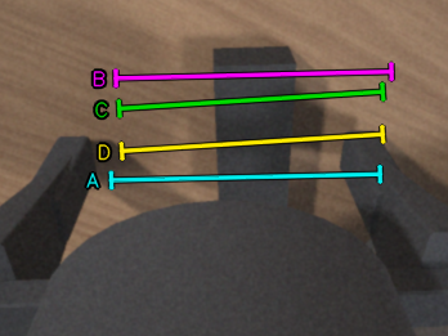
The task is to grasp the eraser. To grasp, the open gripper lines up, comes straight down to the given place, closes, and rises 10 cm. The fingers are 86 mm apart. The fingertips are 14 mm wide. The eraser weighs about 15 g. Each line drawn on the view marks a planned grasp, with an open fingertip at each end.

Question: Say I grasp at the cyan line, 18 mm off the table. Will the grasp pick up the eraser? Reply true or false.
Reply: false
